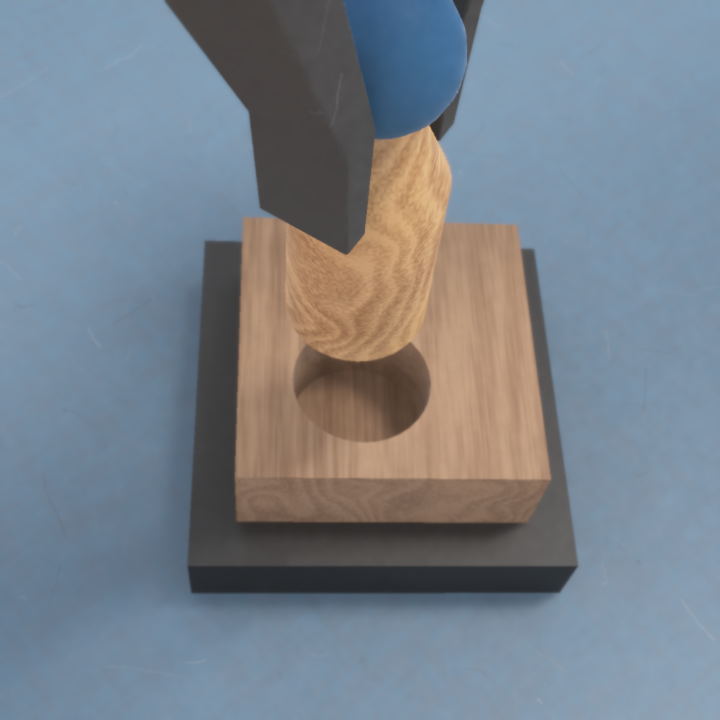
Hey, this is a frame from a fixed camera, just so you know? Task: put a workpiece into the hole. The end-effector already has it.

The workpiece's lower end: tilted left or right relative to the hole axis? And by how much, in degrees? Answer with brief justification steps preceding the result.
Lower end at (355, 302)
50 mm back along its center line: (379, 79)
If it were straight, that would be at (386, 79)
The difference has a component of 6.6 px left
At about 7.97 px/mm, that's 6.6 / 7.97 = 0.8 mm
Its rear end leans asin(0.8 / 50) = 1° that way, so its lower end points right
Answer: 1° right
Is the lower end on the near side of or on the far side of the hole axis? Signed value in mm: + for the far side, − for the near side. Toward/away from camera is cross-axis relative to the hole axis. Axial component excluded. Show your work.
Lower end at (355, 302), hole at (362, 380)
Gap along the axis ≈ 30.3 mm
Pushed straight in, it lands at (343, 393)
Its miss has a component of 15.9 px to the near side
Scale that way ≈ 4.59 px/mm
Offset = 15.9 / 4.59 = 3.5 mm
Answer: -3.5
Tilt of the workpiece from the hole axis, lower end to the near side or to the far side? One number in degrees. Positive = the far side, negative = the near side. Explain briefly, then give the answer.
Lower end at (355, 302)
50 mm back along its center line: (379, 79)
If it were straight, that would be at (386, 79)
The difference has a component of 1.1 px to the near side
At about 5.72 px/mm, that's 1.1 / 5.72 = 0.2 mm
Its rear end leans asin(0.2 / 50) = 0° that way
Answer: 0
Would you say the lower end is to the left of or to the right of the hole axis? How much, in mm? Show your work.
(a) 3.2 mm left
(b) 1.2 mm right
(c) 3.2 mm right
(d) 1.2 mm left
Lower end at (355, 302), hole at (362, 380)
Gap along the axis ≈ 30.3 mm
Pushed straight in, it lands at (343, 393)
Its miss has a component of 16.8 px left
Scale that way ≈ 5.31 px/mm
Offset = 16.8 / 5.31 = 3.2 mm
Answer: a
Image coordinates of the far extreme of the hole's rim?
(370, 323)
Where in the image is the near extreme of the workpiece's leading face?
(346, 359)
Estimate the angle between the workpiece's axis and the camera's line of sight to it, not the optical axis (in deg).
34
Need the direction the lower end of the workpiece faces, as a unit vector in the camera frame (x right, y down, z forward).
[-0.06, 0.52, 0.85]
